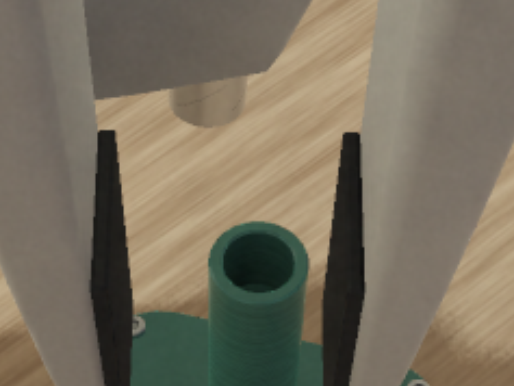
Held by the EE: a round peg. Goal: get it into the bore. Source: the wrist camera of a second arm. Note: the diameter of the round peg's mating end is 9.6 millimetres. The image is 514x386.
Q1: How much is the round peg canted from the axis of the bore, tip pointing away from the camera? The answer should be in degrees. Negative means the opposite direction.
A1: -5

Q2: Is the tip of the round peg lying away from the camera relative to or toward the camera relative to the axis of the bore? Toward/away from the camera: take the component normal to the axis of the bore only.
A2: toward

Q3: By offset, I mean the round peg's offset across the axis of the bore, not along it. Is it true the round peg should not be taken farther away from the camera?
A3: No
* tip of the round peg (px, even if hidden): (206, 106)
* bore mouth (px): (258, 261)
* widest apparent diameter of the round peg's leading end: 55 px
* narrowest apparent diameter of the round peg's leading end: 40 px
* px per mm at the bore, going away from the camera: 5.7
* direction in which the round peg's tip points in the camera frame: [-0.06, 0.55, 0.83]
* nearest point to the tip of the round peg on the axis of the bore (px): (267, 89)
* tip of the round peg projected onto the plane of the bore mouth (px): (206, 276)
